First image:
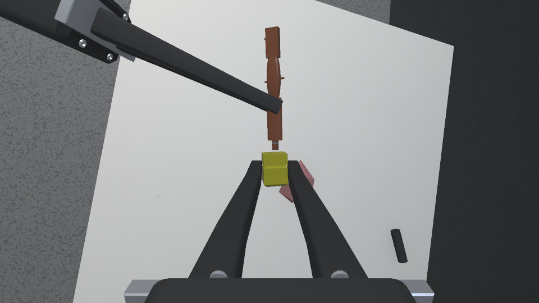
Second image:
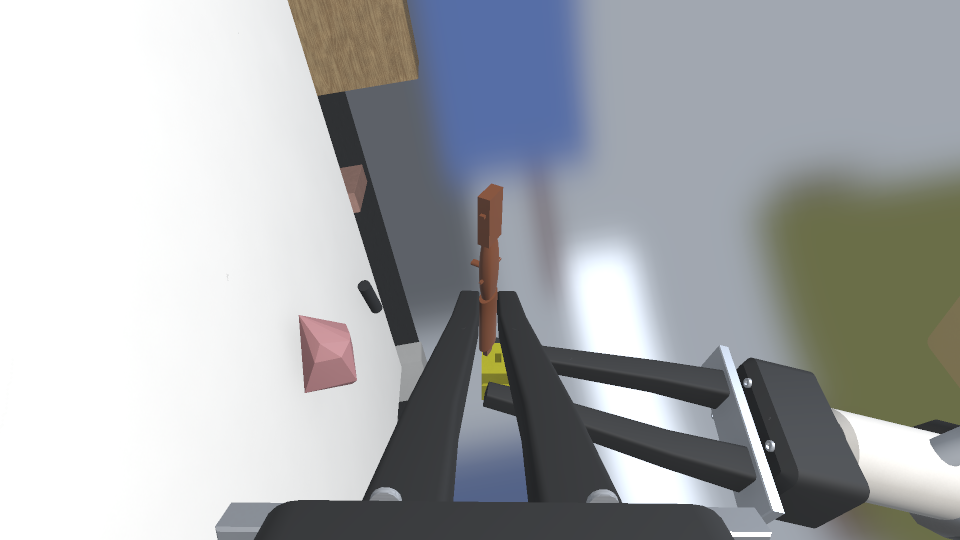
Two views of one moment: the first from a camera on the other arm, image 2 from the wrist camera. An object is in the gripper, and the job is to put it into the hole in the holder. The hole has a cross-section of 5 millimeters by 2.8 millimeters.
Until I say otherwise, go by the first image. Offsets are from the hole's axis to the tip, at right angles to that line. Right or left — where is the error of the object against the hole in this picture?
Right
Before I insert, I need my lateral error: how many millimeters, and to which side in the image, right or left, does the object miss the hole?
0.9 mm, right
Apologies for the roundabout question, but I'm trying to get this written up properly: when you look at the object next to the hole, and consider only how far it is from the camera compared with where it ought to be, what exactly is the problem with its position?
It's too far from the camera
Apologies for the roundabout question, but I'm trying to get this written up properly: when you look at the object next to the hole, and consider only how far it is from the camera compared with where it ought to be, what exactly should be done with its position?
Move it closer to the camera
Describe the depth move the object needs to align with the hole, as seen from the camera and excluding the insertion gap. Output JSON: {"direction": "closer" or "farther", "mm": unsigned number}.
{"direction": "closer", "mm": 5.3}
